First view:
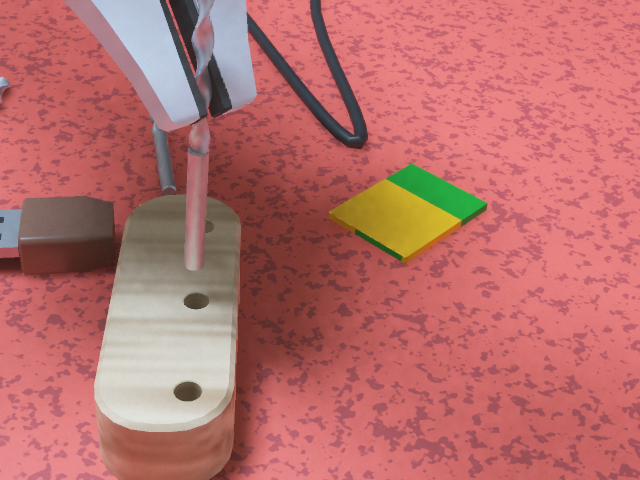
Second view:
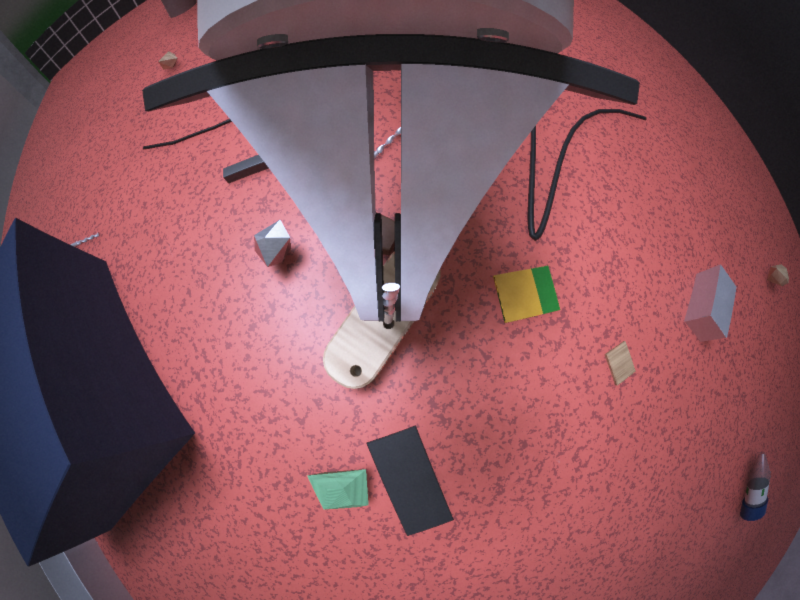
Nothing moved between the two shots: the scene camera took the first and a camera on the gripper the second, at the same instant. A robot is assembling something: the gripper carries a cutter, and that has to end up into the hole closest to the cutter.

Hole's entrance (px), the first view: [196, 300]
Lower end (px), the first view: [193, 266]
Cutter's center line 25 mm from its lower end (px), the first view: [198, 153]
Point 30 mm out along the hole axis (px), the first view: [194, 169]
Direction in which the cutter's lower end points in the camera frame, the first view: [-0.10, 0.79, 0.60]
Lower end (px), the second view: [387, 319]
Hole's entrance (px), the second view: [388, 323]
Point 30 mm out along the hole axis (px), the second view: [386, 311]
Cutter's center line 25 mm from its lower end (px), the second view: [388, 309]
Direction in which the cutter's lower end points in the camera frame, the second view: [-0.05, 0.18, 0.98]
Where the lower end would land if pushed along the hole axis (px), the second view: [388, 322]
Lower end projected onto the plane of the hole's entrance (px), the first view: [194, 298]
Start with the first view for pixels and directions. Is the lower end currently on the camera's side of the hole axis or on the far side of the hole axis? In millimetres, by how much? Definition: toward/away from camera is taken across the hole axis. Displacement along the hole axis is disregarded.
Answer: 0.5 mm to the far side
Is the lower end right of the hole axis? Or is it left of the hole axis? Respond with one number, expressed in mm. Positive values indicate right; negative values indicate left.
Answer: -0.3
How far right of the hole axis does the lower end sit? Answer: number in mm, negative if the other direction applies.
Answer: -0.3
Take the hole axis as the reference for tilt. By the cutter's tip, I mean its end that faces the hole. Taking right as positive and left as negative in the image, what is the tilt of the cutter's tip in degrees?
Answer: -3°
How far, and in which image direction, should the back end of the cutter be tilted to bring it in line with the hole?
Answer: 3° to the left
